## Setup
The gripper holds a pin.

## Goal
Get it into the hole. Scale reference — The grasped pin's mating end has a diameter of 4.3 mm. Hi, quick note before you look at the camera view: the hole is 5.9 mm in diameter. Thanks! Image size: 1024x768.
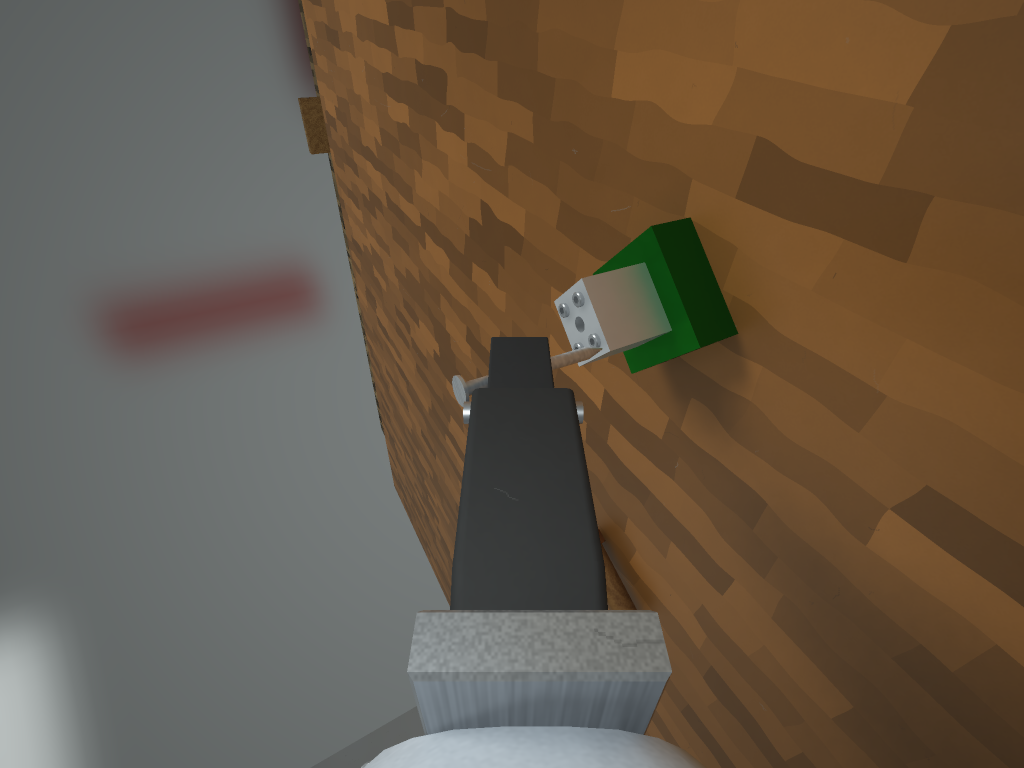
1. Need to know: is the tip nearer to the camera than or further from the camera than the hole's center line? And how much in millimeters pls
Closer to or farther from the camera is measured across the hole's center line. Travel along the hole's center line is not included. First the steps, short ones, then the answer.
Tip at (602, 348), hole at (579, 324)
Gap along the axis ≈ 2.9 mm
Pushed straight in, it lands at (608, 346)
Its miss has a component of 21.5 px nearer to the camera
Scale that way ≈ 1.63 px/mm
Offset = 21.5 / 1.63 = 13.2 mm
Final answer: Nearer, 13.2 mm

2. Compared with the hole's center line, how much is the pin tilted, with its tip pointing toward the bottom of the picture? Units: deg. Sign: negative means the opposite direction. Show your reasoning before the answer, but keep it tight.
Tip at (602, 348)
50 mm back along its center line: (466, 389)
If it were straight, that would be at (465, 393)
The difference has a component of 4.3 px toward the top of the picture
At about 3.43 px/mm, that's 4.3 / 3.43 = 1.3 mm
Its back end leans asin(1.3 / 50) = 1° that way, so its tip points toward the bottom of the picture
Final answer: +1
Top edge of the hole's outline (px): (577, 316)
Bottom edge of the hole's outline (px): (582, 332)
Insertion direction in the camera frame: [0.87, -0.29, 0.39]
